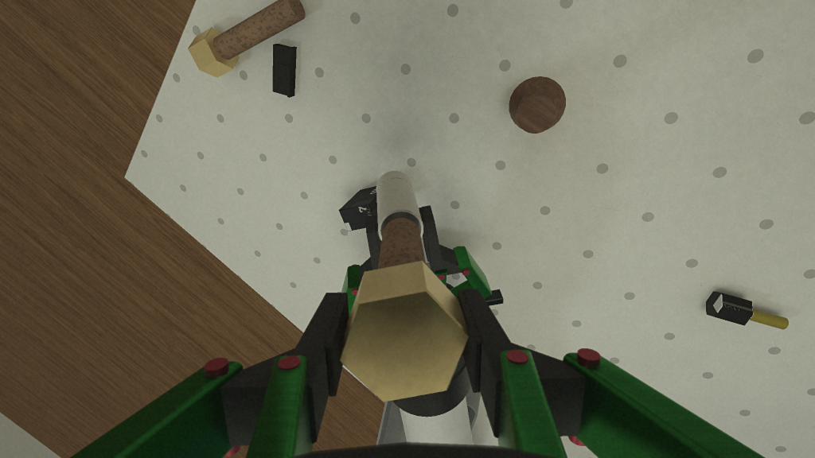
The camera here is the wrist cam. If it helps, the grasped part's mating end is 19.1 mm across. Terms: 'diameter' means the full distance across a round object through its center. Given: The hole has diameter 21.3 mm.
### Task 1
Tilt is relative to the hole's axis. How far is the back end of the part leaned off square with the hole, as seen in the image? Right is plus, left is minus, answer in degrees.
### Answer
-2°

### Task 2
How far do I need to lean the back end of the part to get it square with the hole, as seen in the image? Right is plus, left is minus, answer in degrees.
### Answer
2°

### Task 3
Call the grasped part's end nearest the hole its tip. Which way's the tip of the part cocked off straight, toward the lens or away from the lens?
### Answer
Away

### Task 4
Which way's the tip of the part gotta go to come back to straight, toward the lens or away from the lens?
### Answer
Toward
